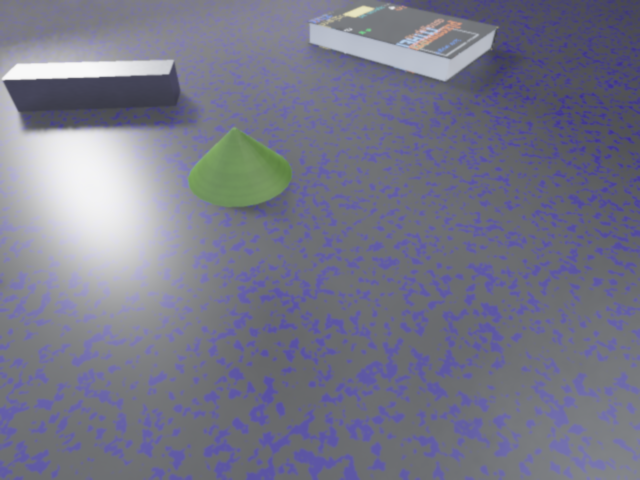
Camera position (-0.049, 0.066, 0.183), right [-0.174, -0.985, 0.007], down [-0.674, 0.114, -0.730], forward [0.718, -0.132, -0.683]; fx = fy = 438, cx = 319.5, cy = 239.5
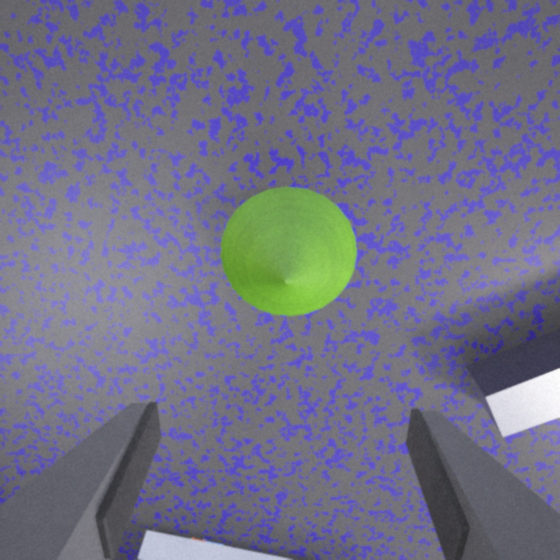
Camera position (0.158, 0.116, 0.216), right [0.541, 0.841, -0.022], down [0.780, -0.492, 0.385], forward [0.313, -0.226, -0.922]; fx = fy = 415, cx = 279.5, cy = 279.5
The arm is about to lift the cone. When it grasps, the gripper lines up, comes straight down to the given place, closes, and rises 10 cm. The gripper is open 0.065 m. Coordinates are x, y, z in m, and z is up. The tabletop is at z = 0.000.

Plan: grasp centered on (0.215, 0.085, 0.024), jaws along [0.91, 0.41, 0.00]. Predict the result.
It slips out of the fingers as they lift.
